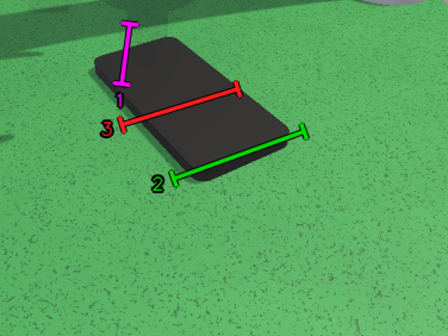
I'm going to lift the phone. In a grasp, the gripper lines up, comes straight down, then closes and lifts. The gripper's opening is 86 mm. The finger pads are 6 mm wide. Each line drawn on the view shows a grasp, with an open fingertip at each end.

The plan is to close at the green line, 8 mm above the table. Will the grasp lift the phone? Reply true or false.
false
